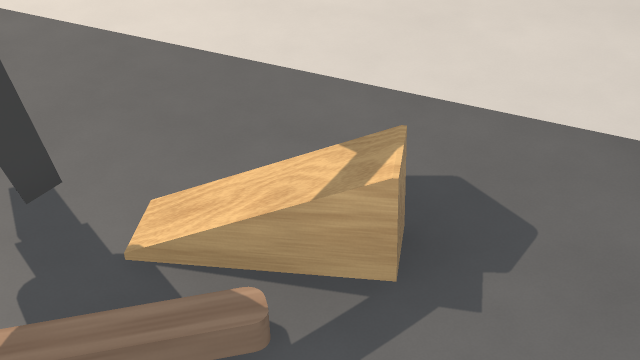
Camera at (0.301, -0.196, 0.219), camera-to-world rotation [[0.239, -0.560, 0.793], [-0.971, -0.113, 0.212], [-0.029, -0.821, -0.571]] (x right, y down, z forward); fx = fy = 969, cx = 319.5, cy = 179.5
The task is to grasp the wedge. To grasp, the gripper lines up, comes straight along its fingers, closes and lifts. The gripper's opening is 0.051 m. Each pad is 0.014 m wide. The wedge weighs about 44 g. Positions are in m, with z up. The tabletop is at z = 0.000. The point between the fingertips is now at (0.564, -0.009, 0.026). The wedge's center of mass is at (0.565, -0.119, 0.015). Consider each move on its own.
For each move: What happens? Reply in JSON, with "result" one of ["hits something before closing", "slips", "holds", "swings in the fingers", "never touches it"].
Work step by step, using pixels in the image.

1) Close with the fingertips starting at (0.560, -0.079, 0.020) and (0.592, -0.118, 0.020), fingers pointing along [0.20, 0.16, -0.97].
Open fingertips: (189, 194) and (319, 157)
Their height above the table: 0.020 m
Way in: clear.
The fingers overlap it by 0.012 m from their tips.
They meet a corner or a slope.
That's too steep for friction to hold.
Answer: {"result": "slips"}

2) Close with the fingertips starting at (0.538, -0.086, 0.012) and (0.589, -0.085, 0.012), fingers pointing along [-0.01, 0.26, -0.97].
Open fingertips: (189, 253) and (233, 170)
Their height above the table: 0.012 m
Way in: clear.
The fingers overlap it by 0.010 m from their tips.
Width at the pads: 0.032 m
Once gripped, the pads press on it head-on.
Weight: about 44 g
Center of mass: (303, 212)
The pads can hold that.
Answer: {"result": "holds"}

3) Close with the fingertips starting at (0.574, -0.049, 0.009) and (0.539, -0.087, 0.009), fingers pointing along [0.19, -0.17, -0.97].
Open fingertips: (132, 188) and (195, 257)
Their height above the table: 0.009 m
Way in: clear.
The fingers overlap it by 0.004 m from their tips.
They meet a corner or a slope.
That's too steep for friction to hold.
Answer: {"result": "slips"}

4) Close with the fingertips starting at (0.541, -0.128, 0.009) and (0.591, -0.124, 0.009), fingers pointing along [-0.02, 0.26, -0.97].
Open fingertips: (312, 271) and (334, 184)
Their height above the table: 0.009 m
Way in: clear.
The fingers overlap it by 0.033 m from their tips.
Width at the pads: 0.031 m
Once gripped, the pads press on it head-on.
Weight: about 44 g
Center of mass: (303, 212)
The pads can hold that.
Answer: {"result": "holds"}

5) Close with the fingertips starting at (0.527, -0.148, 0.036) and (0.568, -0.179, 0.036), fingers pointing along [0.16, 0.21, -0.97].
Open fingertips: (359, 241) and (477, 178)
Their height above the table: 0.036 m
Way in: clear.
Between the pads: nothing. They close 0.003 m to the side of it.
Answer: {"result": "never touches it"}

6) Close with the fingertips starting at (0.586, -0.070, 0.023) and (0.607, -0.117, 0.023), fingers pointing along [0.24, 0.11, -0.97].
Open fingertips: (192, 146) and (325, 130)
Their height above the table: 0.023 m
Way in: clear.
Between the pads: nothing. They close 0.009 m to the side of it.
Answer: {"result": "never touches it"}
